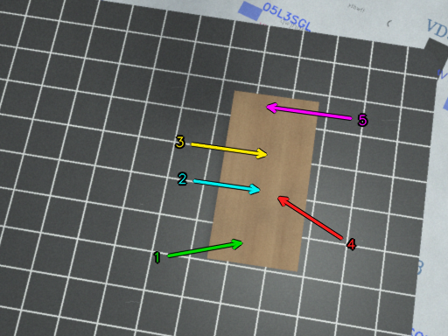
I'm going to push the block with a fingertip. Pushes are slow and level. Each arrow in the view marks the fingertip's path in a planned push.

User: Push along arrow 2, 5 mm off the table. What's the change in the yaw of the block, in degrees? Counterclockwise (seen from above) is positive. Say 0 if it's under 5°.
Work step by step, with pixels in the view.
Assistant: The push goes from (194, 181) to (257, 190).
In the view, it goes mostly right.
The center of mass is at (264, 186). Projected to the push's height, it's at (264, 191).
The push's line passes through the center of mass.
Pushing right, through the center of mass, slides it with almost no turn.
Answer: 0
